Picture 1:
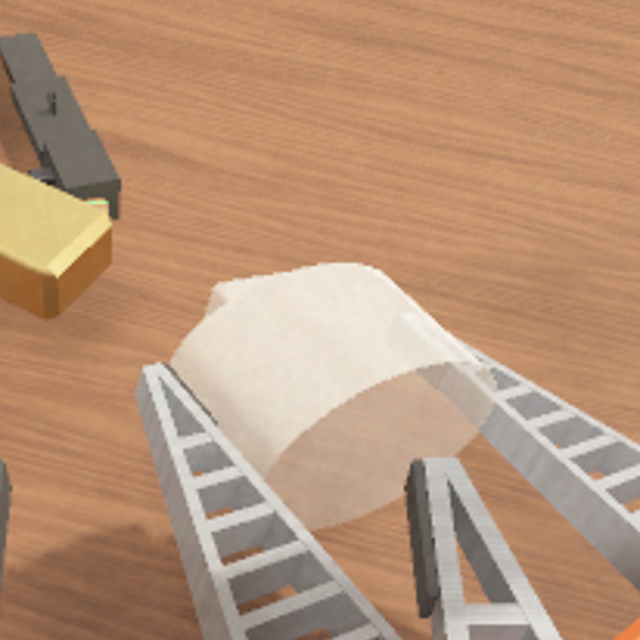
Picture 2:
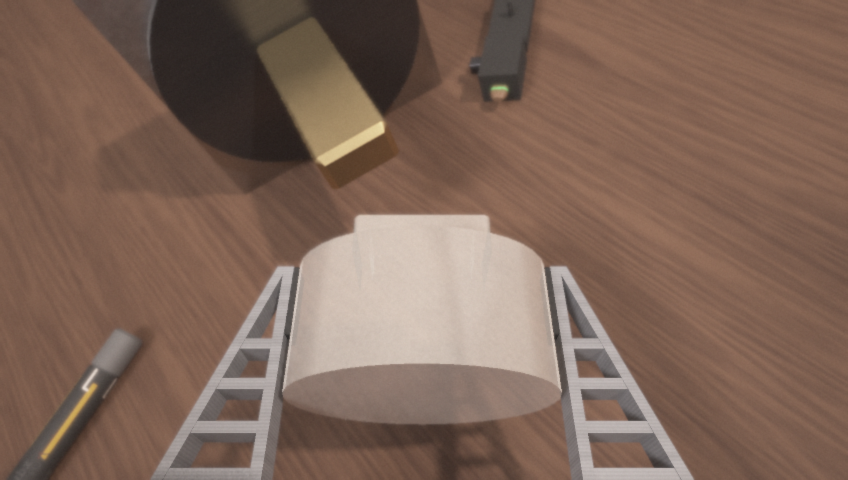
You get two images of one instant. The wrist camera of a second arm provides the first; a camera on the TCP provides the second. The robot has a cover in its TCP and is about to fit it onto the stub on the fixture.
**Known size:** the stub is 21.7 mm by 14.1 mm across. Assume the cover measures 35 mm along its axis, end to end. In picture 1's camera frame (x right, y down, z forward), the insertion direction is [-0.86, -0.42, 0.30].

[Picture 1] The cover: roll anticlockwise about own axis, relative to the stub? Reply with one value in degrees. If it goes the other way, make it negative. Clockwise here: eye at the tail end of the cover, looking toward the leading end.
-15
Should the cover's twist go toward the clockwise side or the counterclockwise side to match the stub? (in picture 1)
counterclockwise
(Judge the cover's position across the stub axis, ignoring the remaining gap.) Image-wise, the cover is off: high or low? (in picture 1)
High
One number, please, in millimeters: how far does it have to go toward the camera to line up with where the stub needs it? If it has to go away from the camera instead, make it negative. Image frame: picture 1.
-2.6 mm
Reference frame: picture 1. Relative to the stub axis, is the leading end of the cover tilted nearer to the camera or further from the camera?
further
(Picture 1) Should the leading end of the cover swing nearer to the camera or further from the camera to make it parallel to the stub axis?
nearer
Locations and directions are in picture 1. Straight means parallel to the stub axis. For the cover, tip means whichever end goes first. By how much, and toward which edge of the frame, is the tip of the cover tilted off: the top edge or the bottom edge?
18° toward the top edge
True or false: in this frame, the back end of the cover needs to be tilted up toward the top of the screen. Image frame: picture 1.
True
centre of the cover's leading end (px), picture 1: (260, 318)
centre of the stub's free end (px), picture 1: (85, 269)
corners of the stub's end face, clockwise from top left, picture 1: (57, 276), (112, 225), (112, 263), (59, 315)
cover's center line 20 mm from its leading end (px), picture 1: (327, 389)
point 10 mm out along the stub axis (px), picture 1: (129, 290)
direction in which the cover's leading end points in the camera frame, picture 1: [-0.54, -0.64, 0.55]
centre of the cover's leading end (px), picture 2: (422, 241)
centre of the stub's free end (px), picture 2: (361, 161)
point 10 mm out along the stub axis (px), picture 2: (375, 185)
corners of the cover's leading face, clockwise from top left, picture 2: (353, 214), (490, 214), (481, 265), (362, 265)
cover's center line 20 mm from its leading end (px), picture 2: (422, 323)
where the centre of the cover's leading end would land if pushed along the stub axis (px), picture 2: (361, 143)
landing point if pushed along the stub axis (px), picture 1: (92, 241)
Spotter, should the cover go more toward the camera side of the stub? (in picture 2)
No
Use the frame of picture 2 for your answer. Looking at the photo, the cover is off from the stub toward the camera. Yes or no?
Yes
